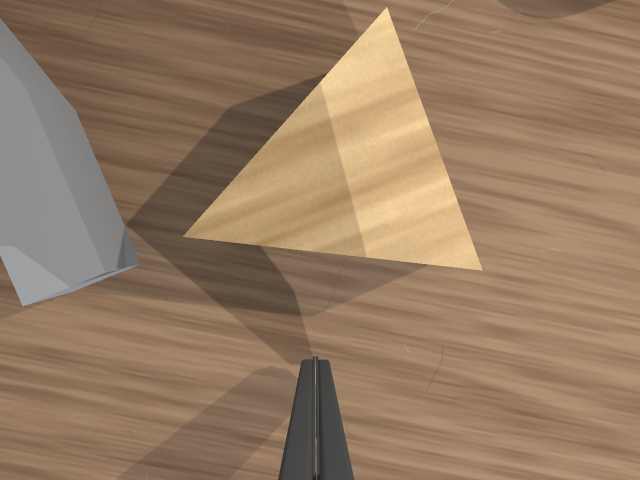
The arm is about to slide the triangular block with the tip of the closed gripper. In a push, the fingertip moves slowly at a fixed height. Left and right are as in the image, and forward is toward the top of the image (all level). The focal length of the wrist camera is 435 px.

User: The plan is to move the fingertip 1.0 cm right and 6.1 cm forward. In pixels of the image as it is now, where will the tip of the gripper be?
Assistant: [346, 176]

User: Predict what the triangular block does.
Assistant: It slides along with almost no turn.
